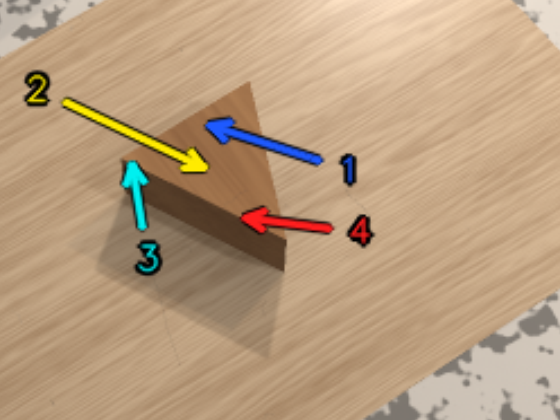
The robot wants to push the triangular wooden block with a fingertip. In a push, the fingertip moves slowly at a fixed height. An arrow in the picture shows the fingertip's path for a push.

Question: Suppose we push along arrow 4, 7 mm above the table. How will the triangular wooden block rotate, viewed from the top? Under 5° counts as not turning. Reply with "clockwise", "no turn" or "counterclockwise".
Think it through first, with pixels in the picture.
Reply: The push goes from [328, 228] to [245, 218].
In the picture, it goes mostly left.
The center of mass is at [218, 175]. Projected to the push's height, it's at [219, 184].
The push's line passes below the center of mass.
Pushing left, below the center of mass, turns it clockwise.
Answer: clockwise
